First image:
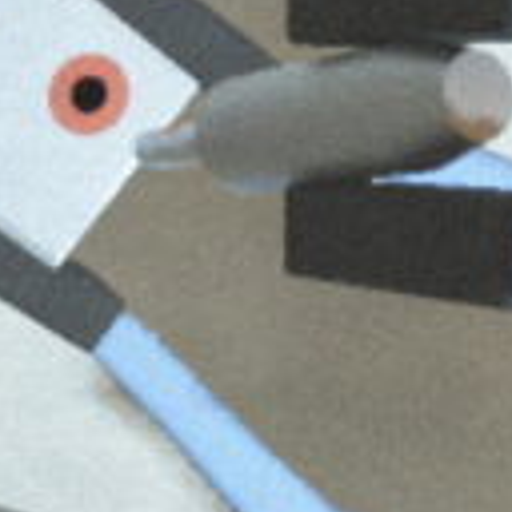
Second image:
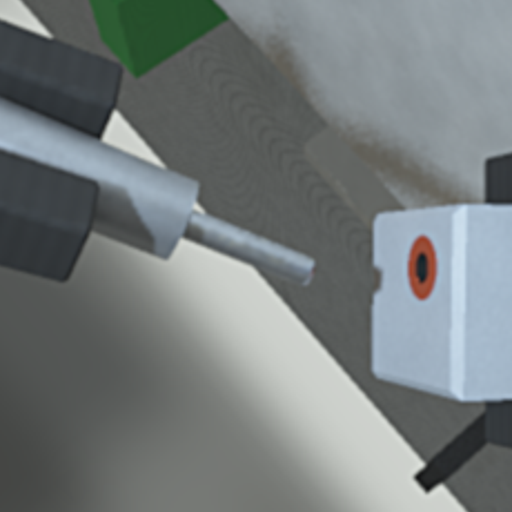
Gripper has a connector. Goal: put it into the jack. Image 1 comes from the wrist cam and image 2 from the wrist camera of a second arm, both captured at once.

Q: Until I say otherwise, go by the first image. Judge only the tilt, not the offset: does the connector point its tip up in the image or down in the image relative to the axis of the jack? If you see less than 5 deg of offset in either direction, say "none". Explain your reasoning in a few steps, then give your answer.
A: Tip at (148, 150)
50 mm back along its center line: (478, 95)
If it were straight, that would be at (374, 319)
The difference has a component of 198.9 px up in the image
At about 12.98 px/mm, that's 198.9 / 12.98 = 15.3 mm
Its rear end leans asin(15.3 / 50) = 18° that way, so its tip points down in the image
Answer: down
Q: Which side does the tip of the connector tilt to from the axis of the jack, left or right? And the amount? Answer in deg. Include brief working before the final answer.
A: Tip at (148, 150)
50 mm back along its center line: (478, 95)
If it were straight, that would be at (374, 319)
The difference has a component of 118.2 px right
At about 12.26 px/mm, that's 118.2 / 12.26 = 9.6 mm
Its rear end leans asin(9.6 / 50) = 11° that way, so its tip points left
Answer: left, 11 deg
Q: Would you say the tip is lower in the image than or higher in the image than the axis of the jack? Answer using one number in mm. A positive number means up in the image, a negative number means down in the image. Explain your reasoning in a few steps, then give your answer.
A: Tip at (148, 150), jack at (89, 94)
Gap along the axis ≈ 17.5 mm
Pushed straight in, it lands at (95, 111)
Its miss has a component of 17.1 px down in the image
Scale that way ≈ 8.87 px/mm
Offset = 17.1 / 8.87 = 1.9 mm
Answer: -1.9
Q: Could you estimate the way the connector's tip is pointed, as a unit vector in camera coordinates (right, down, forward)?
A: [-0.49, 0.09, 0.87]
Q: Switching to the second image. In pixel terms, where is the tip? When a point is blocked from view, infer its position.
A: (310, 274)
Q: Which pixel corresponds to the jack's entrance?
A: (422, 267)
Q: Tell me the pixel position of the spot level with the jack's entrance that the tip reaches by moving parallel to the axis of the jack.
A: (427, 274)
